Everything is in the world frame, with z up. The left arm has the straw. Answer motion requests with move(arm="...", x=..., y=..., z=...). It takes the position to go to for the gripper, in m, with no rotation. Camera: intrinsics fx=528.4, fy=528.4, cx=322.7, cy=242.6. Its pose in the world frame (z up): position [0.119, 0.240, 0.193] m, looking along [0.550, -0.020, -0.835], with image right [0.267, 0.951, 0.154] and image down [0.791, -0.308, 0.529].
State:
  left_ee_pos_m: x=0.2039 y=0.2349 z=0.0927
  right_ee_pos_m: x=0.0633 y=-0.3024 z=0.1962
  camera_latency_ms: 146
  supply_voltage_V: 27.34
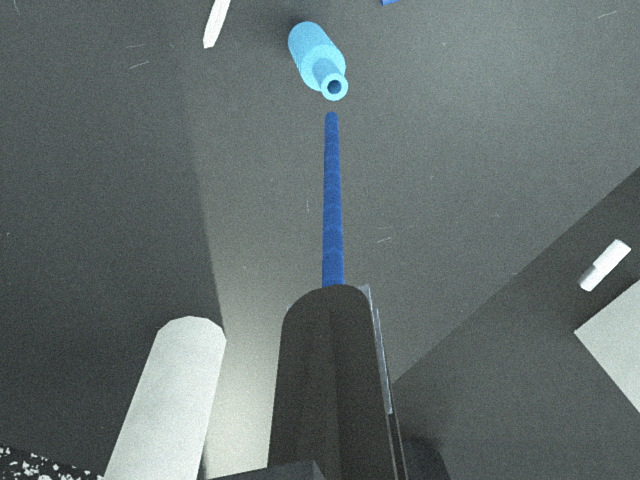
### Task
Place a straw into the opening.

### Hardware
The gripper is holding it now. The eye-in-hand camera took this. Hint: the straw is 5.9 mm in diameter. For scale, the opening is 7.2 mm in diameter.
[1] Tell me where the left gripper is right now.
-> x=0.2039 y=0.2349 z=0.0927
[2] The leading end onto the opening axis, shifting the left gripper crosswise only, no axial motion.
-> move(arm="left", x=0.1975, y=0.2417, z=0.0927)
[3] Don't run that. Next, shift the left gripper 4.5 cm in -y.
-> move(arm="left", x=0.2039, y=0.1899, z=0.0927)
